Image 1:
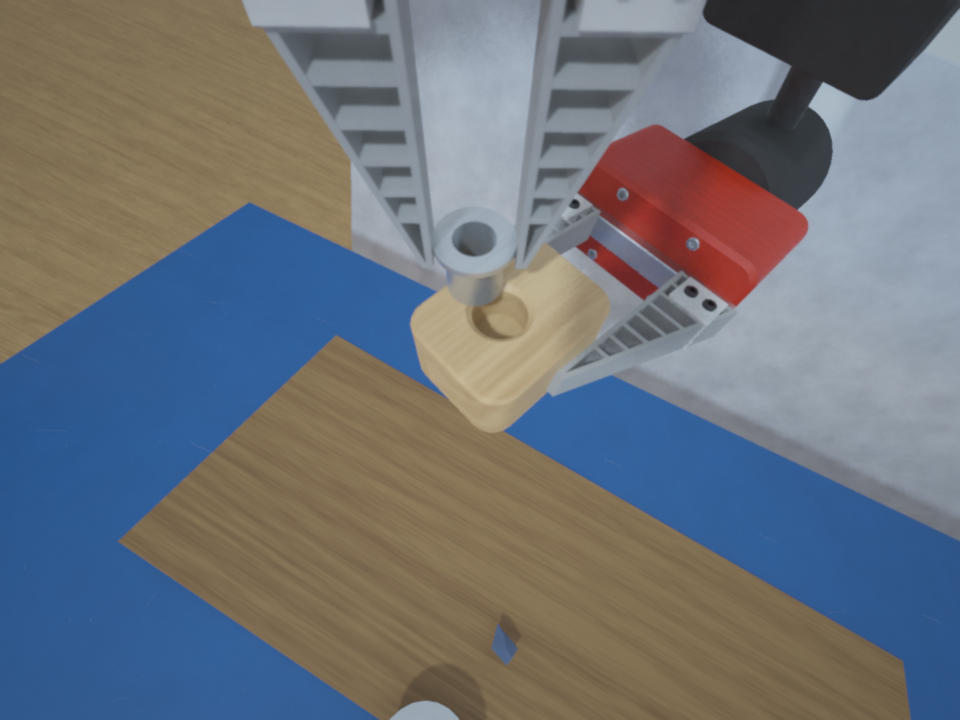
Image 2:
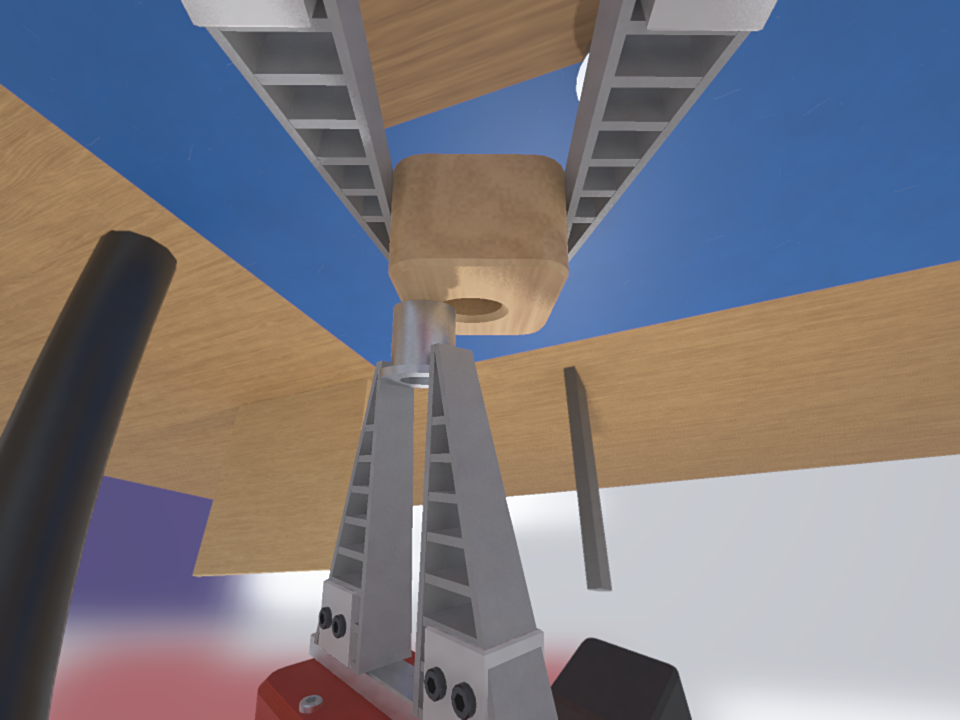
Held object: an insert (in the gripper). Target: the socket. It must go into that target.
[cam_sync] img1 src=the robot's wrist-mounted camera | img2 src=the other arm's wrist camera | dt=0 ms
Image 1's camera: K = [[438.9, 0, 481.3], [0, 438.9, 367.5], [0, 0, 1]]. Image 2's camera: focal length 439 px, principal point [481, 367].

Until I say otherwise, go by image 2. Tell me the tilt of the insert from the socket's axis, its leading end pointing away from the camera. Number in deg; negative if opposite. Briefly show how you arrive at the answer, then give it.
If it were straight, the insert would be seen about 71° from end-on
It's seen about 71° from end-on
Its tail end leans 71 - 71 = 0°
So: 0
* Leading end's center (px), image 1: [474, 282]
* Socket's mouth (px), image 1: [500, 311]
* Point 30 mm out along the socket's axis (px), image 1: [507, 240]
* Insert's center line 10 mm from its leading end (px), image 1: [474, 261]
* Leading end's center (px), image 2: [425, 310]
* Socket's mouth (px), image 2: [471, 311]
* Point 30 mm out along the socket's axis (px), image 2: [470, 422]
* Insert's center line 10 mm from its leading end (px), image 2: [423, 346]
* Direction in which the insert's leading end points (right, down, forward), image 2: [0.01, -0.98, 0.20]
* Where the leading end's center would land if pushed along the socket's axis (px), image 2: [425, 309]
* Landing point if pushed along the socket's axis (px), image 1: [474, 283]
